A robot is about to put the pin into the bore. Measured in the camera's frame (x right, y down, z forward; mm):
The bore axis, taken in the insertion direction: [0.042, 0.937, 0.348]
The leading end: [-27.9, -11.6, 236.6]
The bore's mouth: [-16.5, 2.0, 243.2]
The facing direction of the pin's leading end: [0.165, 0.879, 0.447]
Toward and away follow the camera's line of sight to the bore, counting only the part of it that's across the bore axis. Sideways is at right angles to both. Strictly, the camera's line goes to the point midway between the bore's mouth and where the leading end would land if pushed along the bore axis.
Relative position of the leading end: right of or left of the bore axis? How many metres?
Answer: left, 0.0109 m
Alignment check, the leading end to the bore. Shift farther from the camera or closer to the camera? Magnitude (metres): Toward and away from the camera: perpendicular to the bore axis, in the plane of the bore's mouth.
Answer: farther, 0.0003 m
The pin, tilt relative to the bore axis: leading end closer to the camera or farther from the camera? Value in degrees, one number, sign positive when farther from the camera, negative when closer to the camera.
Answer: 6
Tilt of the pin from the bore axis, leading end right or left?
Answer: right
